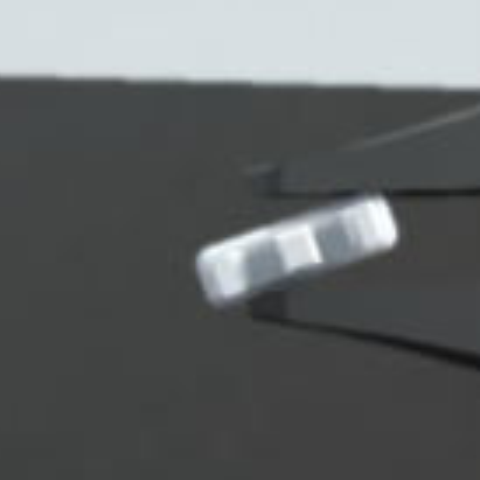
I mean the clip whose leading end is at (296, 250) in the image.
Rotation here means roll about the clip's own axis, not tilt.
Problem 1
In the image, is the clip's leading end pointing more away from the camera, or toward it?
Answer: Toward
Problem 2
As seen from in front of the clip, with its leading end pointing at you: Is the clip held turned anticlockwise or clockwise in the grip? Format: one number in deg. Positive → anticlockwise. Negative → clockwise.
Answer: +17
